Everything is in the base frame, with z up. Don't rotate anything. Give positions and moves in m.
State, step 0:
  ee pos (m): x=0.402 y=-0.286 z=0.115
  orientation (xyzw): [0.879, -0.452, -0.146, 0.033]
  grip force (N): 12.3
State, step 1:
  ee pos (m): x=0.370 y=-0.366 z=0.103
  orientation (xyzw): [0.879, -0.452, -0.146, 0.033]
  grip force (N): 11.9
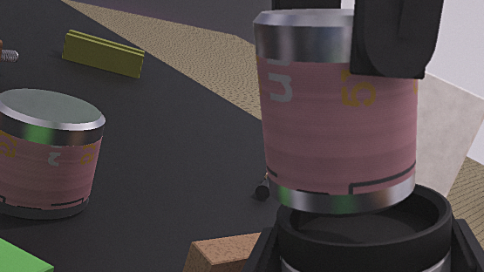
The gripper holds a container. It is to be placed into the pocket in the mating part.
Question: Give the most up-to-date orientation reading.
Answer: [0.879, -0.452, -0.146, 0.033]

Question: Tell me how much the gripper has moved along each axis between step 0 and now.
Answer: x=-0.032 y=-0.080 z=-0.012
